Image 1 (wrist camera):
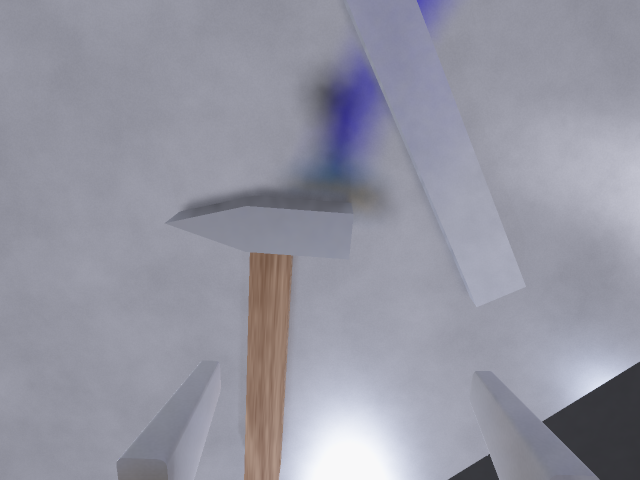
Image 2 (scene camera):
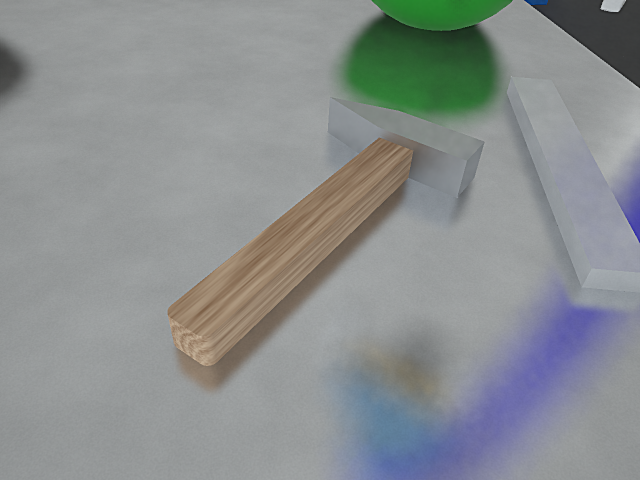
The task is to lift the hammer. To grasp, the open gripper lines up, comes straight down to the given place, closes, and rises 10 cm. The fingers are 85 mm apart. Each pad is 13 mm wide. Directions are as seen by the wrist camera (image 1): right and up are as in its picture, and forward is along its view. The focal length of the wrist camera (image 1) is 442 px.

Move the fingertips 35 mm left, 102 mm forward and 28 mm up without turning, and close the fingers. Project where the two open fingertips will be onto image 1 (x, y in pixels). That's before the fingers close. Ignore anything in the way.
(200, 271) and (349, 277)

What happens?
It's held firmly, and lifts cleanly.
